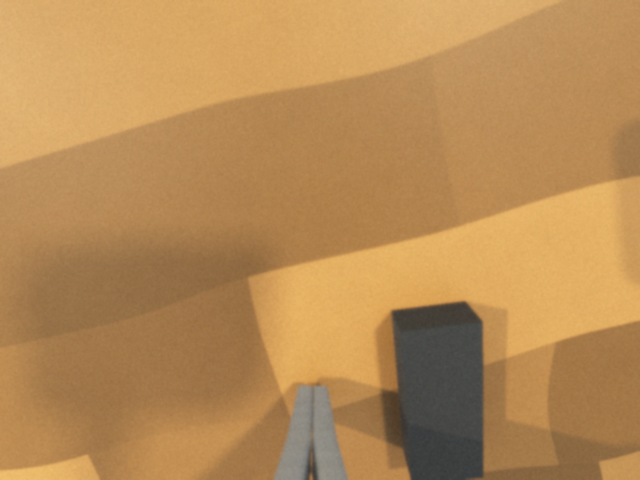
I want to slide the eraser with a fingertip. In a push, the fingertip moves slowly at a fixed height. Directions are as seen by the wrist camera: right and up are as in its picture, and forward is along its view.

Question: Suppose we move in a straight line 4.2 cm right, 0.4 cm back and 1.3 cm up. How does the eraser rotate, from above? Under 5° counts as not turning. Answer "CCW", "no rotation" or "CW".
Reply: CW

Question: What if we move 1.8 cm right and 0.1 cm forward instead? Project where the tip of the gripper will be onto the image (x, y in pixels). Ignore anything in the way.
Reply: [375, 403]
